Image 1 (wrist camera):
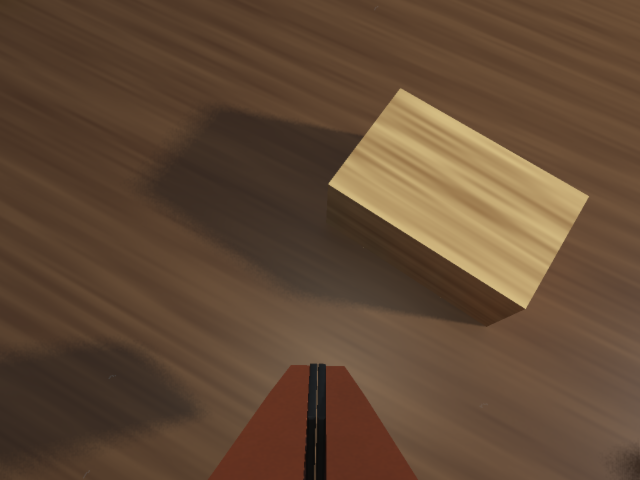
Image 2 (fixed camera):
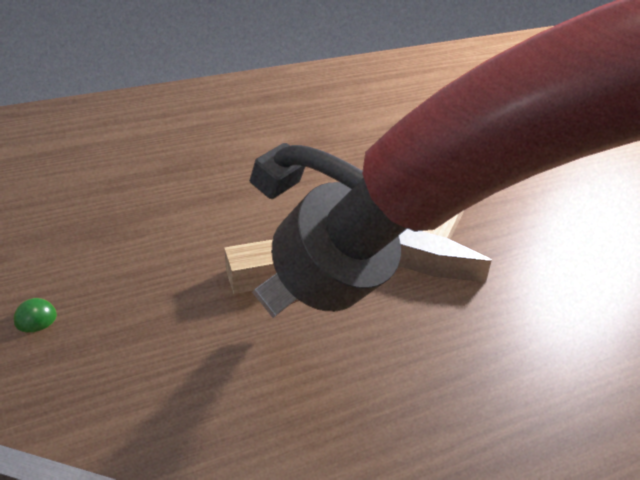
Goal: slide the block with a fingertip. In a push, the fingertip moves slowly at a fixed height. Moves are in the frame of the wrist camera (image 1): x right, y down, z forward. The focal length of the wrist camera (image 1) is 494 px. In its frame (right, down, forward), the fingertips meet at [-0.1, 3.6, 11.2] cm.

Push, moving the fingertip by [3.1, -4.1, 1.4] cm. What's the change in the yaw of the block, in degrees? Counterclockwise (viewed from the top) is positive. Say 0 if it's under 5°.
0

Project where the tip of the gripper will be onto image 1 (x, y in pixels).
[437, 218]

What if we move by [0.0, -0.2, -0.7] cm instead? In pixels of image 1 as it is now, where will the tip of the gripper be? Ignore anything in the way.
[316, 399]

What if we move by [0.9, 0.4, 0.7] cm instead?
[353, 405]

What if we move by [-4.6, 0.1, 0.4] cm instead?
[120, 396]
